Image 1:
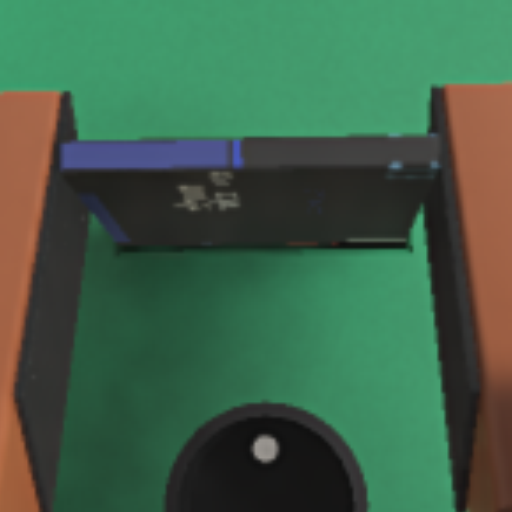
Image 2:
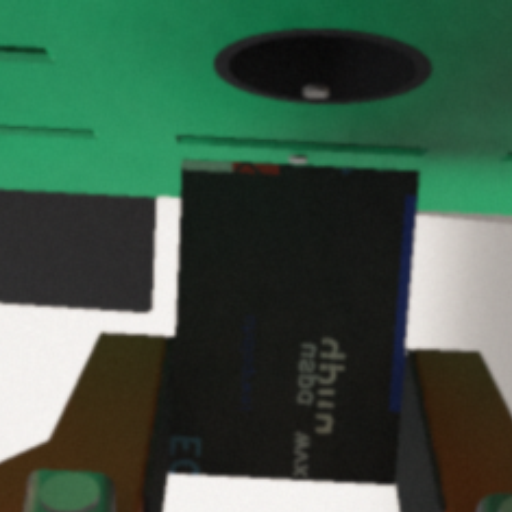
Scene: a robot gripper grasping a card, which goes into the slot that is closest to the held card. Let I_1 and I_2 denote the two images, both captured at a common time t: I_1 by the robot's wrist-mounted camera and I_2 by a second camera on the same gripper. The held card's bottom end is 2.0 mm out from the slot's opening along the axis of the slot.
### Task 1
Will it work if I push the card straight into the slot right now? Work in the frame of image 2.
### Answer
Yes. It's lined up and straight, so slide it straight in.
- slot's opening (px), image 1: (262,235)
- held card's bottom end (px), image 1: (261,231)
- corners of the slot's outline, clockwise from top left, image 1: (121,223), (404,219), (406,247), (120,251)
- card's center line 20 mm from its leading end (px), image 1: (254,188)
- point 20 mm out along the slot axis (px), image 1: (255,192)
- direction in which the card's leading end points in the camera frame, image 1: [0.03, 0.25, 0.97]
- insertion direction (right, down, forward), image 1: [0.03, 0.25, 0.97]
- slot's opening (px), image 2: (301,145)
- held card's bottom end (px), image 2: (300,166)
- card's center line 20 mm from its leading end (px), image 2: (288,366)
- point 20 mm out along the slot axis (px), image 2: (289,346)
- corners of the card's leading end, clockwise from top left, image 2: (181,157), (420,170), (416,174), (182,162)
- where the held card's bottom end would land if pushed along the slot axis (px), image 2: (301,145)
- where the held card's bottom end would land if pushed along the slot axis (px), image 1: (262,235)
